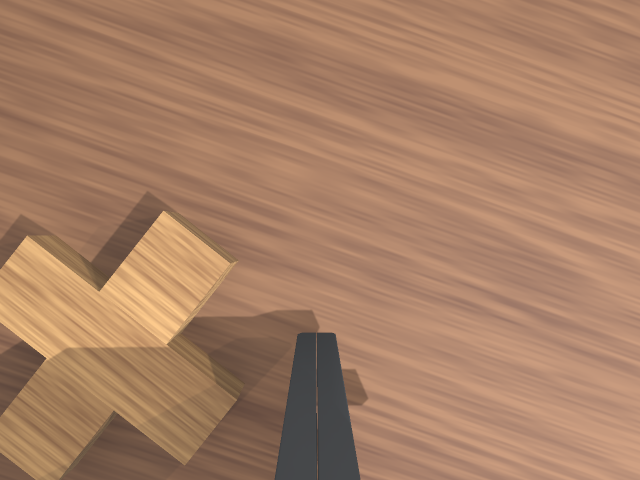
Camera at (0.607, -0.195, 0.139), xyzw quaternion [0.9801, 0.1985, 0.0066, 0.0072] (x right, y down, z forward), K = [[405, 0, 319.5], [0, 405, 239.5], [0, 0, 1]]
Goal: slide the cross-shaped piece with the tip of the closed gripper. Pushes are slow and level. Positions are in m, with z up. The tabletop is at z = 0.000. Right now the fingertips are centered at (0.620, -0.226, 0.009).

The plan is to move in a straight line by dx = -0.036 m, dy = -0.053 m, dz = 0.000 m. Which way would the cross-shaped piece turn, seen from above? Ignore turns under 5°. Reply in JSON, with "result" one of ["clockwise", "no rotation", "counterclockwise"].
{"result": "clockwise"}

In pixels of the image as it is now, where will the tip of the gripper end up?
(150, 442)

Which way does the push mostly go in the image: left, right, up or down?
left

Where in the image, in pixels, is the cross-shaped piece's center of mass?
(117, 345)

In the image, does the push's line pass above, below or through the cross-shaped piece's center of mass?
Below it
